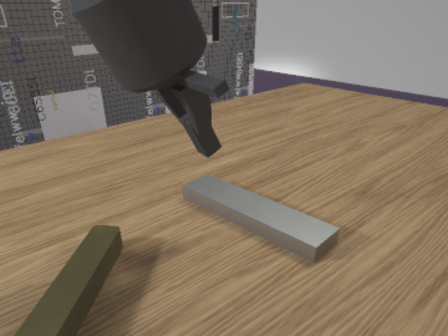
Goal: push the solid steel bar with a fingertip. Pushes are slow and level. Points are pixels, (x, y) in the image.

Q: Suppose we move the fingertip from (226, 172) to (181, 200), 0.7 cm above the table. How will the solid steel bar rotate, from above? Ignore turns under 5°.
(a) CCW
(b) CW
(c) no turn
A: a
